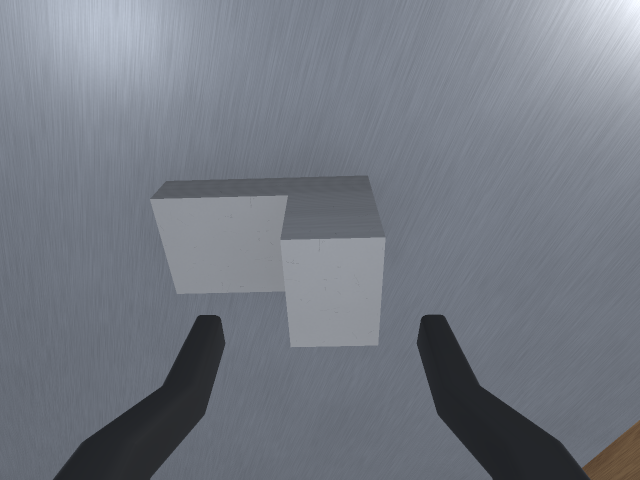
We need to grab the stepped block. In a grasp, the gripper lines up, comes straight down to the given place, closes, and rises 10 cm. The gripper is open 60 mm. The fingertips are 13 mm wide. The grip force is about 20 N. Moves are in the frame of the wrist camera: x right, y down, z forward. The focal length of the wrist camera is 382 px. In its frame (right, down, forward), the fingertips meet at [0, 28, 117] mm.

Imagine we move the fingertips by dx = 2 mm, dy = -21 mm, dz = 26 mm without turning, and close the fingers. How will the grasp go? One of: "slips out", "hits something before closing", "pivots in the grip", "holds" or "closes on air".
holds

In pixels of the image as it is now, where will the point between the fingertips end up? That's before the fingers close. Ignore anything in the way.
[326, 258]

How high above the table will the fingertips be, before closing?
24 mm
